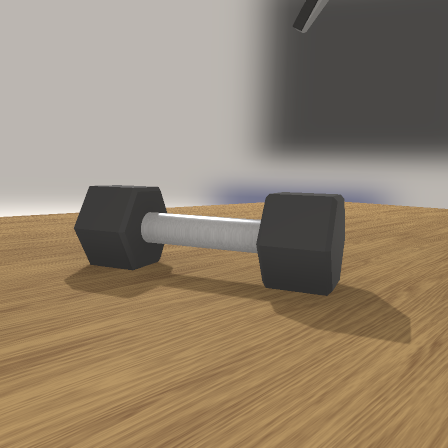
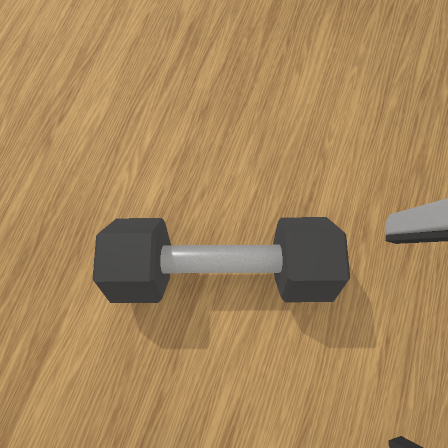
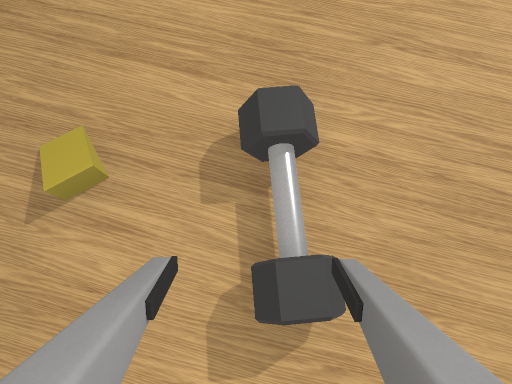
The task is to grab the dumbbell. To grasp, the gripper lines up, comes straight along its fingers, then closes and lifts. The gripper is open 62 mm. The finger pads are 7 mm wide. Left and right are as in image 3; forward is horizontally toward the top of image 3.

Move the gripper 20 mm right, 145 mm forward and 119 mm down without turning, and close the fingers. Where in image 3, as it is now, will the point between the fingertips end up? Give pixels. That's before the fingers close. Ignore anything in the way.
(277, 106)

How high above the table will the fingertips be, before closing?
51 mm

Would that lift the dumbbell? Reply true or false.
false

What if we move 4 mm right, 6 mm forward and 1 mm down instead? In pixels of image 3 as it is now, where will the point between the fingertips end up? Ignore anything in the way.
(264, 250)

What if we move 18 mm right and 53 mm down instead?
(285, 269)

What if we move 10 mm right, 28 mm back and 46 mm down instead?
(274, 325)

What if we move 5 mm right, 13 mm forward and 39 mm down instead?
(264, 243)

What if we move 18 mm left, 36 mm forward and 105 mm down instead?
(230, 223)

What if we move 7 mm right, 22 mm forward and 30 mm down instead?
(267, 224)

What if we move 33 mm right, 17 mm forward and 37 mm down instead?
(316, 235)

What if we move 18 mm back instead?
(254, 312)
